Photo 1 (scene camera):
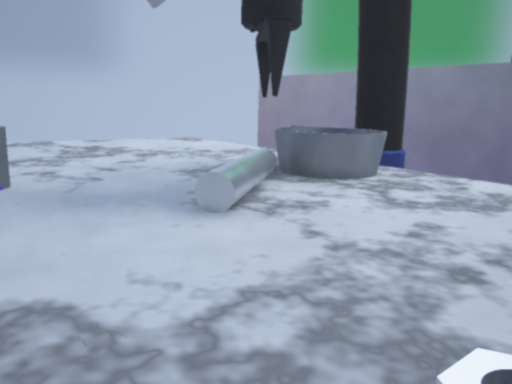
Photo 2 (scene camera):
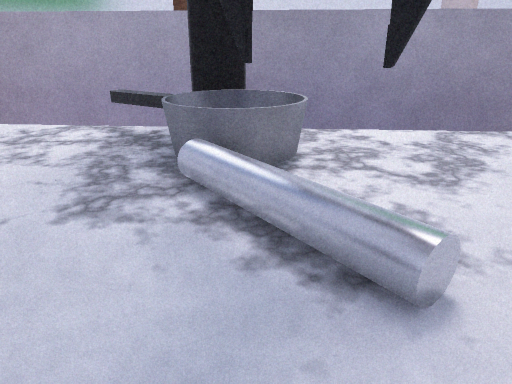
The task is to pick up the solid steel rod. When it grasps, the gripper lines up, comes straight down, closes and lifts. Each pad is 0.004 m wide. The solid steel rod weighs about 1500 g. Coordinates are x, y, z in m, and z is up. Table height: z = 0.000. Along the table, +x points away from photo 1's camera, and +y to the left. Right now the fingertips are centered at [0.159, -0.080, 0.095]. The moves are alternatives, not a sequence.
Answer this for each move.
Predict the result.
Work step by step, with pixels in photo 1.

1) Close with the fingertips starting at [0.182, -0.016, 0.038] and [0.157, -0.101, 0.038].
Open fingertips: [206, 150] and [288, 155]
Their height above the table: 0.038 m
Way in: clear.
Between the pads: nothing. They close 0.003 m short of it.
Answer: The fingers miss it, and close on air.

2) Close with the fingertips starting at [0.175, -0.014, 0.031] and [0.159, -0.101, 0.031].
Open fingertips: [204, 157] and [287, 161]
Their height above the table: 0.031 m
Way in: clear.
The fingers overlap it by 0.003 m from their tips.
They meet a corner or a slope.
That's too steep for friction to hold.
Answer: It slips out of the fingers as they lift.
